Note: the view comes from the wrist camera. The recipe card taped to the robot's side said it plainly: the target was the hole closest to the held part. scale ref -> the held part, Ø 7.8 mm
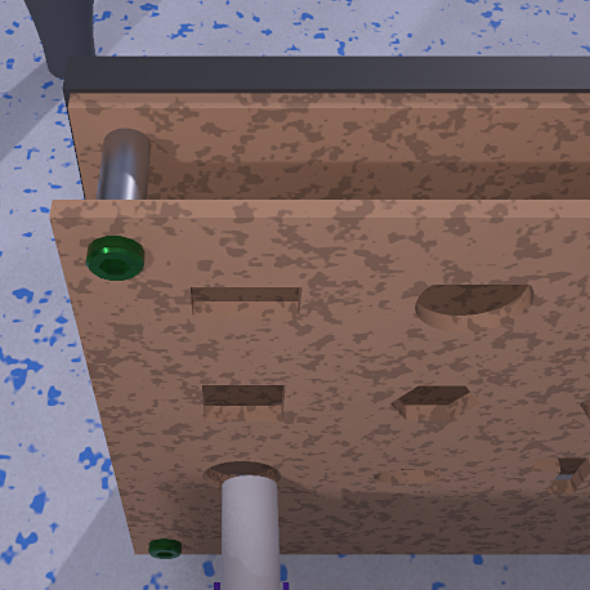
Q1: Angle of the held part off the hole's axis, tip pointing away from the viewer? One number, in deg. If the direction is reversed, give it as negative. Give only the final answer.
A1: 0
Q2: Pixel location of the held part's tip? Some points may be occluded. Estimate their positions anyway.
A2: (249, 486)
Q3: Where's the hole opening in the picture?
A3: (241, 476)
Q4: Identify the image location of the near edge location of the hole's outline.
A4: (241, 462)
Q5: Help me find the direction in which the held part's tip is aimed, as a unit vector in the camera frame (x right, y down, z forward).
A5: [0.00, -0.74, 0.67]
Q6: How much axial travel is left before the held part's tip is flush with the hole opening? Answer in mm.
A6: 1 mm
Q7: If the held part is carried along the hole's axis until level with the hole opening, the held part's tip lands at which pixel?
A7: (249, 476)
